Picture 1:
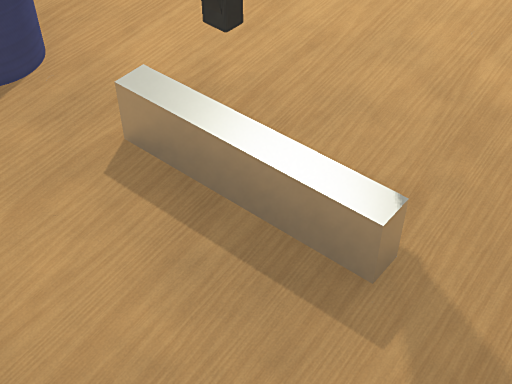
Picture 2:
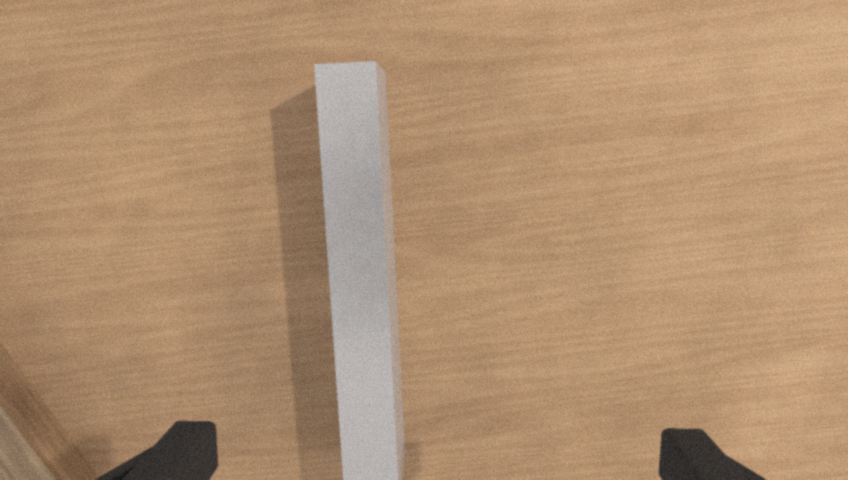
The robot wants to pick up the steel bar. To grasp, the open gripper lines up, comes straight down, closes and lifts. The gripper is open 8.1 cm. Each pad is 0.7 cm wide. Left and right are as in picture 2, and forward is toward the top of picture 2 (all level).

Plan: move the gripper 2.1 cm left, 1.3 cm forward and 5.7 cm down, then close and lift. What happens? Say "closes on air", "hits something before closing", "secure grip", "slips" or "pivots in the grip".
closes on air

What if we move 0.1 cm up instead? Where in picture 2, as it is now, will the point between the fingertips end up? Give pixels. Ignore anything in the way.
(436, 451)

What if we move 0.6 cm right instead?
(471, 448)

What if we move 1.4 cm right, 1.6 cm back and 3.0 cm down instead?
(497, 450)
